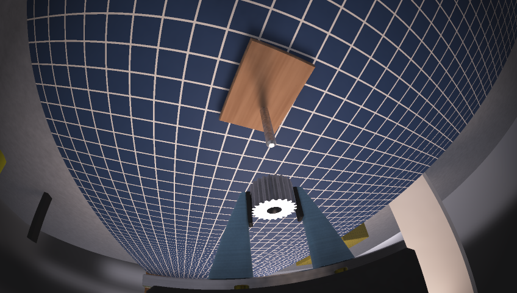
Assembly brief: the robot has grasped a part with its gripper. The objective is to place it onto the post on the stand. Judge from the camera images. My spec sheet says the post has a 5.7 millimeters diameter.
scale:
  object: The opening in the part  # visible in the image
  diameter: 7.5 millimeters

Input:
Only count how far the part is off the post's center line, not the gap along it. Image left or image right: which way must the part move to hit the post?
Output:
Image right
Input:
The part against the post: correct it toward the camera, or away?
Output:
toward the camera
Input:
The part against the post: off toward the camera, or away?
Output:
away
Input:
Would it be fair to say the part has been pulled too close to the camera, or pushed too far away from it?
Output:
pushed
